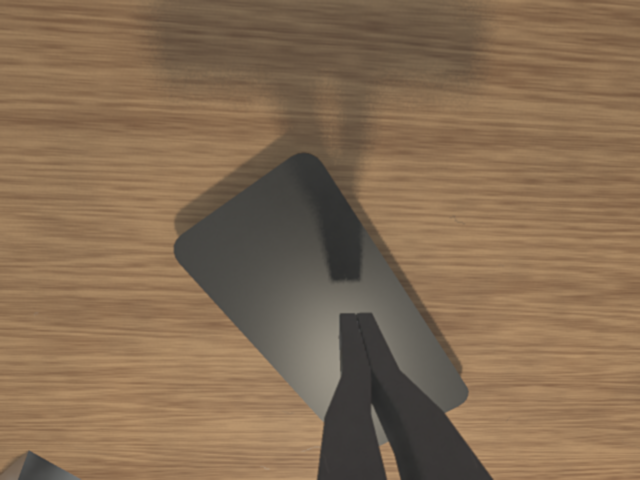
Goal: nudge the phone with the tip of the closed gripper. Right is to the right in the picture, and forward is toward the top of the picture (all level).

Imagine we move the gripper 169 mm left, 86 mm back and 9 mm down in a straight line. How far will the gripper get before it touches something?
All the way
